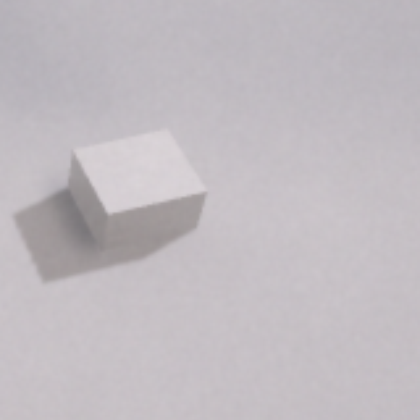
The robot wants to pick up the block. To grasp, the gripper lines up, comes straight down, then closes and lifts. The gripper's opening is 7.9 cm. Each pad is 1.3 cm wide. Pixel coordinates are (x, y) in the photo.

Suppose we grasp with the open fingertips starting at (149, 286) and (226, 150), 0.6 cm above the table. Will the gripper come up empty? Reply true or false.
true
